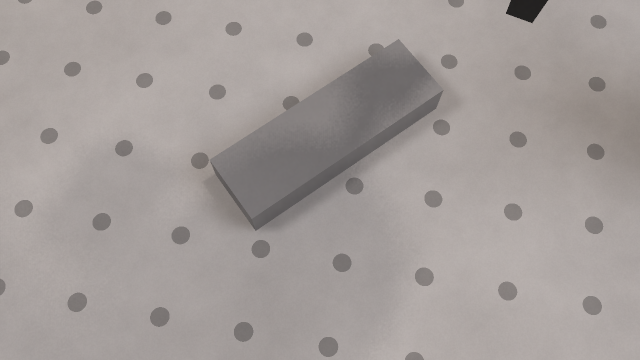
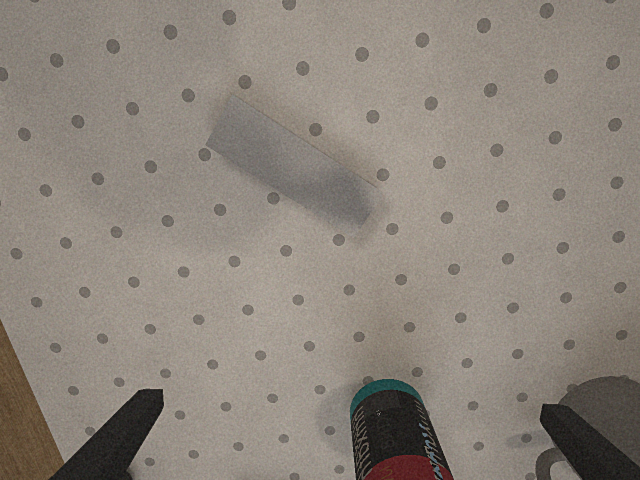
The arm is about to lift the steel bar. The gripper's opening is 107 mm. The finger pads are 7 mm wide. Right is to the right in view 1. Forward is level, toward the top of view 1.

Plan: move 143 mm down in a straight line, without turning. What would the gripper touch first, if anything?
Nothing
